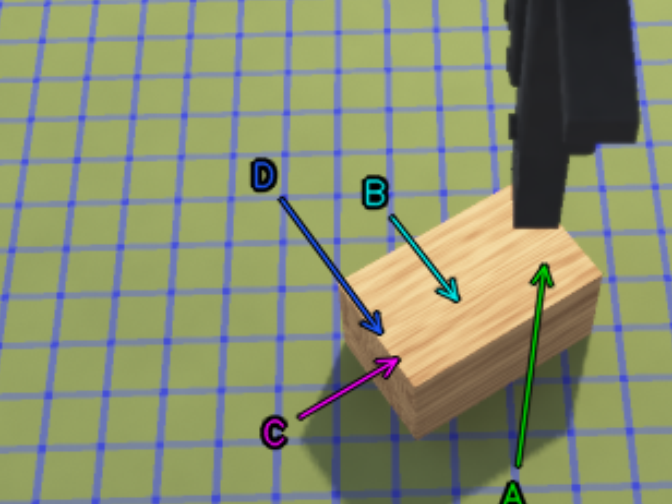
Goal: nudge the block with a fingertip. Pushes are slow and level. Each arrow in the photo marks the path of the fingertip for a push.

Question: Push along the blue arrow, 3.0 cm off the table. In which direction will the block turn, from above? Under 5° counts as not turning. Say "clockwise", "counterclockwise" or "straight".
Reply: counterclockwise
